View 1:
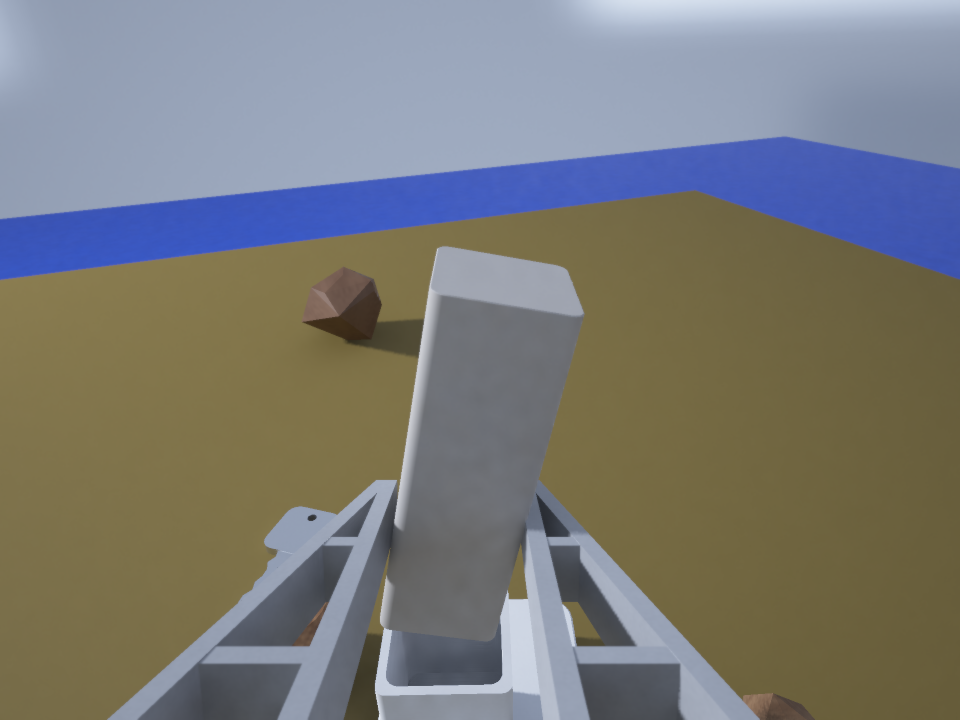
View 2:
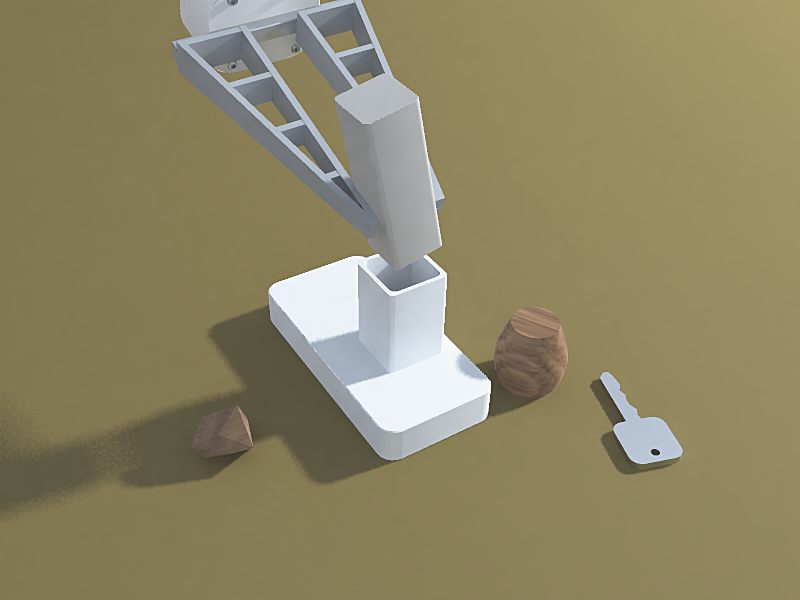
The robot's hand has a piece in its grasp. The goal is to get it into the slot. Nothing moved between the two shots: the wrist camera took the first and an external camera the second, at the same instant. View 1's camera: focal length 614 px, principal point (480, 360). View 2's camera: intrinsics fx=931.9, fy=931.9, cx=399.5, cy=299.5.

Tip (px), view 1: (440, 589)
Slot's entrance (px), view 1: (446, 633)
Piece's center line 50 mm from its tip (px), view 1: (479, 400)
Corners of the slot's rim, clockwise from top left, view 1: (397, 590), (500, 587), (503, 684), (383, 686)
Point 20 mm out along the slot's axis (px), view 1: (441, 572)
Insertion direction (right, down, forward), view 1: [0.03, 0.88, 0.48]
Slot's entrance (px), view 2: (402, 268)
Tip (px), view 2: (404, 243)
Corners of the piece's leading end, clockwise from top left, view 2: (366, 241), (412, 216), (444, 245), (396, 272)
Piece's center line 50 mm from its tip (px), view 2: (386, 150)
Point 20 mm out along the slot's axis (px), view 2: (402, 230)
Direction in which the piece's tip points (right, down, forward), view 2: [0.15, 0.68, 0.71]
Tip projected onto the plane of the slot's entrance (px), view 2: (404, 269)
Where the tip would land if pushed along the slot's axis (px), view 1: (444, 630)

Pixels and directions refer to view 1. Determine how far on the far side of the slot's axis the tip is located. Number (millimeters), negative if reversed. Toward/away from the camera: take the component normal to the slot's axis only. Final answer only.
1.0

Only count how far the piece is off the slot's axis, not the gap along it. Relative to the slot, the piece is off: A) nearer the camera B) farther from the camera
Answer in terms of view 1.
B

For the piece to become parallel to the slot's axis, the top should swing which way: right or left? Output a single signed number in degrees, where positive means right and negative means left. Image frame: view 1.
-12

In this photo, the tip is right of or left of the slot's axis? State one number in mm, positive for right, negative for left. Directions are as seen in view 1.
-0.4

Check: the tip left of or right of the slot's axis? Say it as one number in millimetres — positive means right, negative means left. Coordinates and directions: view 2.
0.9

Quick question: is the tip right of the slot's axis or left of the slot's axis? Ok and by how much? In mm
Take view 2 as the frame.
Right, 0.9 mm

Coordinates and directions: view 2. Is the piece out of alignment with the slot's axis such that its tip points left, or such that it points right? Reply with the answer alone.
Right

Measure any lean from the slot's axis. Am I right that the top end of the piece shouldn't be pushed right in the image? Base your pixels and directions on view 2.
No
